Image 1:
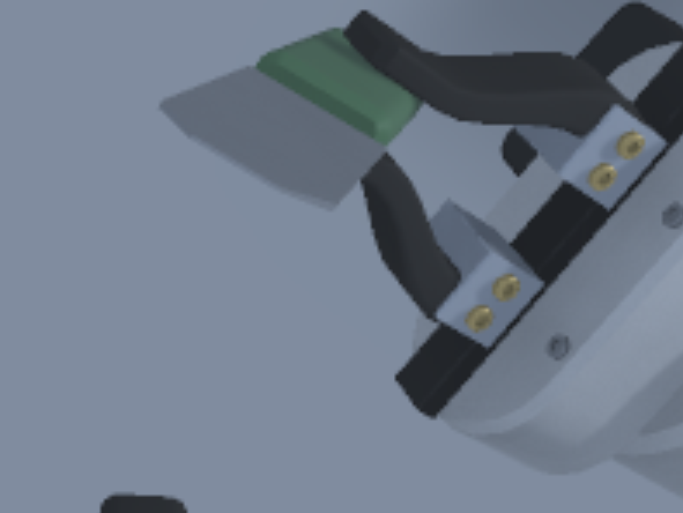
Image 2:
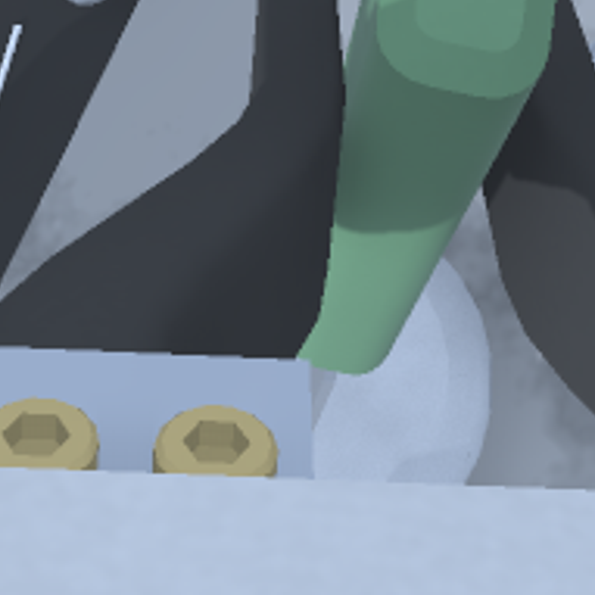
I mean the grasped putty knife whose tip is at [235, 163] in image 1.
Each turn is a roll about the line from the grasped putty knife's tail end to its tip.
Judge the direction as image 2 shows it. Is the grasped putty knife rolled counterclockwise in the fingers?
No

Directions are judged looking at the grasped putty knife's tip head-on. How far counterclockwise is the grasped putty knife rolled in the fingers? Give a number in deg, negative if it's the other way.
9.1

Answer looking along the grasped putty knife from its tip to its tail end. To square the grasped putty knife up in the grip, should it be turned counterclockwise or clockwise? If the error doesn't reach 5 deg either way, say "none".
Clockwise

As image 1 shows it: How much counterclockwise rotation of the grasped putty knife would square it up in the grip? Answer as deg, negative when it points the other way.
-9.1
